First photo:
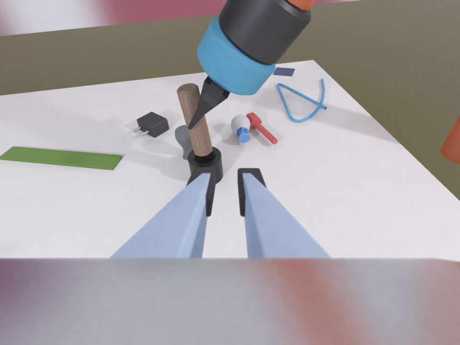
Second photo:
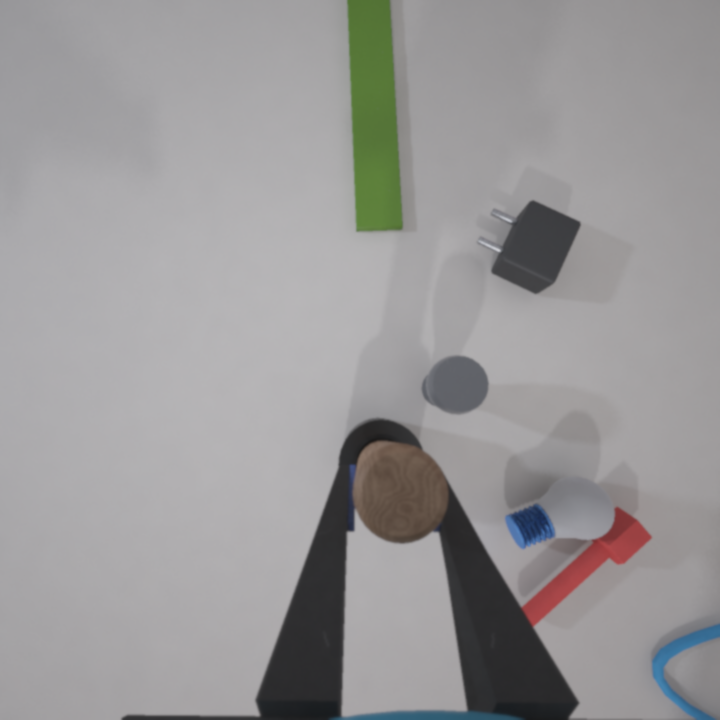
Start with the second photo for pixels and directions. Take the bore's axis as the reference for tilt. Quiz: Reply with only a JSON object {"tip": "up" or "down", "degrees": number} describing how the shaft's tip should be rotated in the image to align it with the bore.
{"tip": "up", "degrees": 5}
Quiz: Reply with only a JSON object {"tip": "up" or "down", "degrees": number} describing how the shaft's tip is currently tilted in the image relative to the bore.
{"tip": "down", "degrees": 5}
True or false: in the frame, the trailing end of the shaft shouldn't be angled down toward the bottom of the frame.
False
